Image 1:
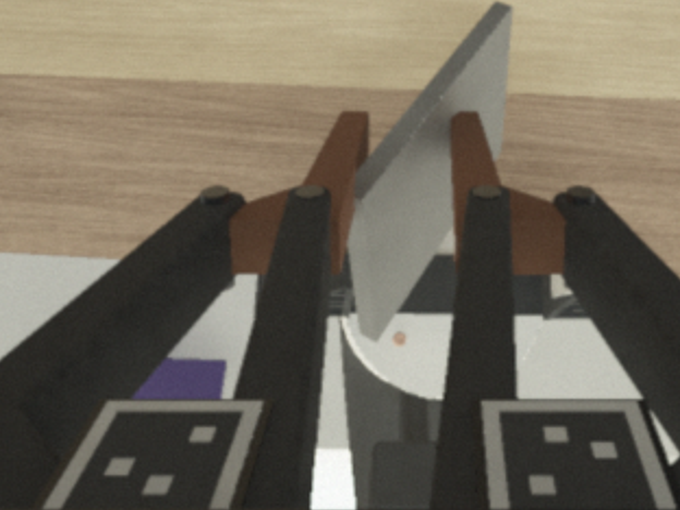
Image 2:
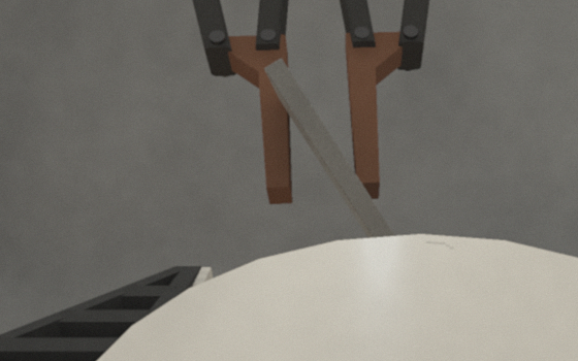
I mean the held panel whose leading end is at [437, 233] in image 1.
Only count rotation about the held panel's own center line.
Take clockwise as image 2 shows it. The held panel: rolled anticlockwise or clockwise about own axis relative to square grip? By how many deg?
Anticlockwise, 29°
